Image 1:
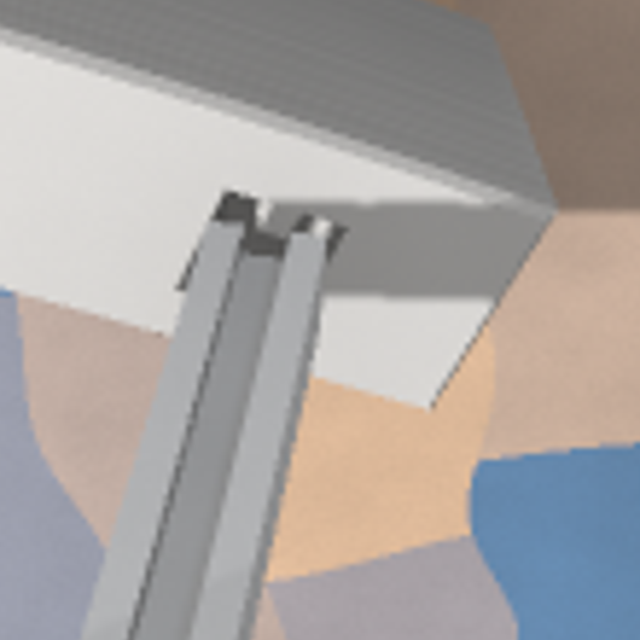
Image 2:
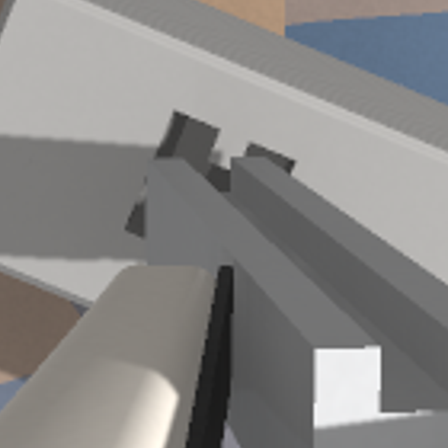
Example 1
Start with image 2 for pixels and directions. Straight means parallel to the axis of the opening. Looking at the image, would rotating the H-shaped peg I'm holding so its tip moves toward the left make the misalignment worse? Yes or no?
Yes
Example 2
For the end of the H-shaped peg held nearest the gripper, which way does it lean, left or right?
right
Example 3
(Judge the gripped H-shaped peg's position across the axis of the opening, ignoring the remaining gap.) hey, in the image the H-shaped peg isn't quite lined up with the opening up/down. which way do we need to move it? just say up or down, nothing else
up
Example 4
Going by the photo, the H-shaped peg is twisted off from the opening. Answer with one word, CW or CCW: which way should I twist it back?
CW
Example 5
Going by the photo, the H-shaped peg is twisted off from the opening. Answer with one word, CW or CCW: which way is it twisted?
CCW
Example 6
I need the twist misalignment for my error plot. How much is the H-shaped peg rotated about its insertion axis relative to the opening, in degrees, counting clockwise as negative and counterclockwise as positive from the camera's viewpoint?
21°
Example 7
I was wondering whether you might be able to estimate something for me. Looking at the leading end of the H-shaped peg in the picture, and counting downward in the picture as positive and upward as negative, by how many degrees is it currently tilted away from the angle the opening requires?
+2°
